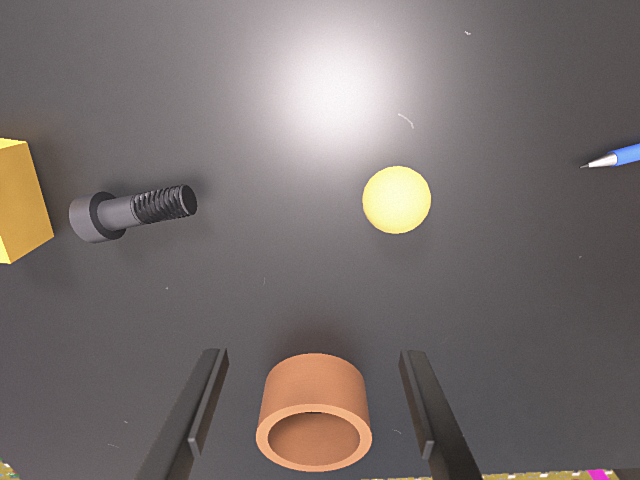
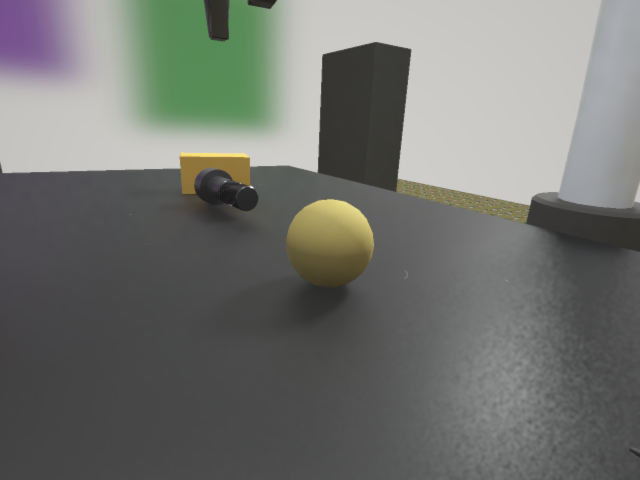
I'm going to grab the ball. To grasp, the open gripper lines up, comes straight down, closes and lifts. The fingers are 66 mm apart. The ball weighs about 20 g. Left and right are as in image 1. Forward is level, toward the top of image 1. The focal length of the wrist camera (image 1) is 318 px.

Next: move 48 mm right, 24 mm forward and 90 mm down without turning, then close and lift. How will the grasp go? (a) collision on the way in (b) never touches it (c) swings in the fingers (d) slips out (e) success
e
